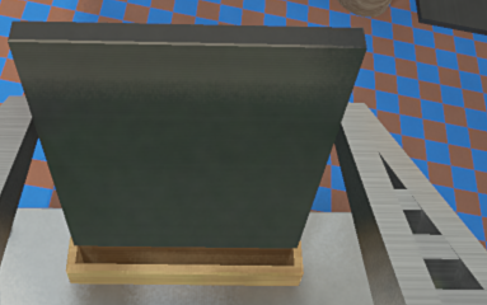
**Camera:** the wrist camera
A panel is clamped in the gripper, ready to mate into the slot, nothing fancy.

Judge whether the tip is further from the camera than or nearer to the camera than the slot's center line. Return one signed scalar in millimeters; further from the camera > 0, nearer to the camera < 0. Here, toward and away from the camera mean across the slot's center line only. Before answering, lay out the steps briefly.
Tip at (186, 239), slot at (185, 254)
Gap along the axis ≈ 7.2 mm
Pushed straight in, it lands at (185, 253)
Its miss has a component of 0.5 px further from the camera
Scale that way ≈ 5.06 px/mm
Offset = 0.5 / 5.06 = 0.1 mm
Answer: 0.1

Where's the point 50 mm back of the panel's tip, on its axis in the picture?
(188, 88)

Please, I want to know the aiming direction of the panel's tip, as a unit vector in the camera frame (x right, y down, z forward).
[-0.03, 0.61, 0.79]

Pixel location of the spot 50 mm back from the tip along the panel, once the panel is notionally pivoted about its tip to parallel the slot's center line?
(189, 88)
